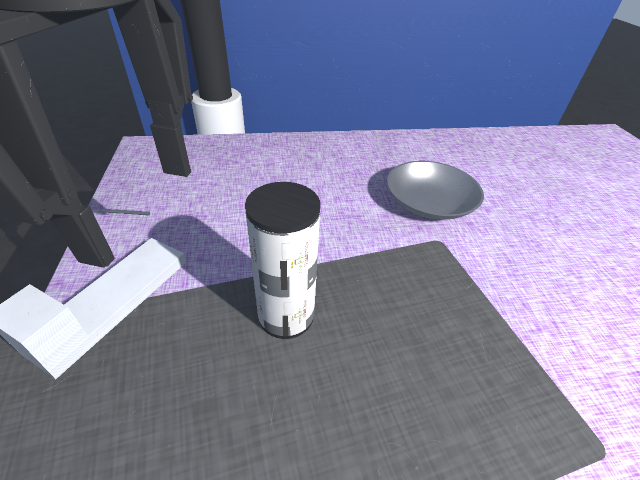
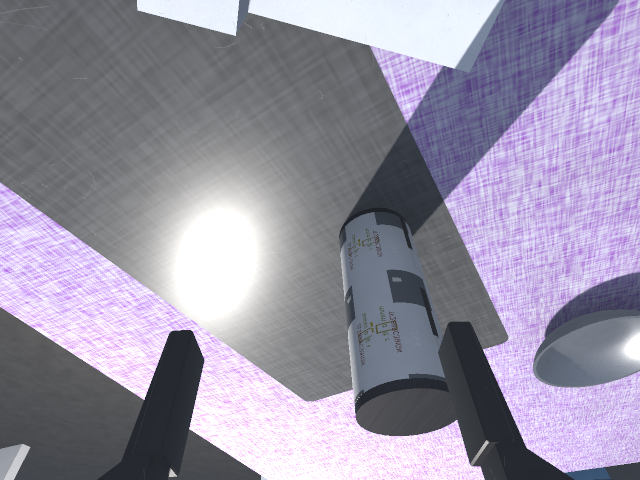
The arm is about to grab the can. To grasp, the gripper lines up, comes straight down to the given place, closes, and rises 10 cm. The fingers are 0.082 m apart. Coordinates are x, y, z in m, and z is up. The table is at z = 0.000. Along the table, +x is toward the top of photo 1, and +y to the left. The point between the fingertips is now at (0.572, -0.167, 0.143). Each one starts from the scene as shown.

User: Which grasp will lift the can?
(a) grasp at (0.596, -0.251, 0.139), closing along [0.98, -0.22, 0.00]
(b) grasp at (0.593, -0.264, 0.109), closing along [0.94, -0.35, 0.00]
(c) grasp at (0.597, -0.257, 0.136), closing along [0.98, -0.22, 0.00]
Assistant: (b)

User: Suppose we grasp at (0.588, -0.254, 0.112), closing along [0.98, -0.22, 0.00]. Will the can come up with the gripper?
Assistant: Yes

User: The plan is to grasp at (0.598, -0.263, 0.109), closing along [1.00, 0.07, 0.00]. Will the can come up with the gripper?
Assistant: Yes

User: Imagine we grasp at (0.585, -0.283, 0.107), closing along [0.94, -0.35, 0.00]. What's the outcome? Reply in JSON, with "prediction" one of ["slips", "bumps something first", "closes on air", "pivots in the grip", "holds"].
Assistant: {"prediction": "slips"}

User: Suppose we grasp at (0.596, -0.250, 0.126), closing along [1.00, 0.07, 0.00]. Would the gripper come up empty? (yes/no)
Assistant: no

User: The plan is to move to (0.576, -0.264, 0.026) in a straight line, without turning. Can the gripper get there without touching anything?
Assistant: No

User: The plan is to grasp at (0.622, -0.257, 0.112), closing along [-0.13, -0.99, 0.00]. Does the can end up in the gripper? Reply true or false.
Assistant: false

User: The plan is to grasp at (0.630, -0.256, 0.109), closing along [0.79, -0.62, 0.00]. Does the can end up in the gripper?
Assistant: No.

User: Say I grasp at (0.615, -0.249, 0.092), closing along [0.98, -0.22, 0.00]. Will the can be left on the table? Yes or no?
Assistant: Yes

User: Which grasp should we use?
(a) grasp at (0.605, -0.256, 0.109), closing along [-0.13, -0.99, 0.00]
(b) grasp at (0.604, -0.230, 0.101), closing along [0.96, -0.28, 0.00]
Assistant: (a)

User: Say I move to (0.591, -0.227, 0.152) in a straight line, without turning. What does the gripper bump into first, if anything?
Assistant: Nothing

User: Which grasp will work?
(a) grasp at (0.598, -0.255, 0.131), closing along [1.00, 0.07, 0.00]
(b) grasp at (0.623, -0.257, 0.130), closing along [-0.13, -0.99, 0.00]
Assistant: (a)

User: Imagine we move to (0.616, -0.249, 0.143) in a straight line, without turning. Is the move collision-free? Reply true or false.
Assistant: true
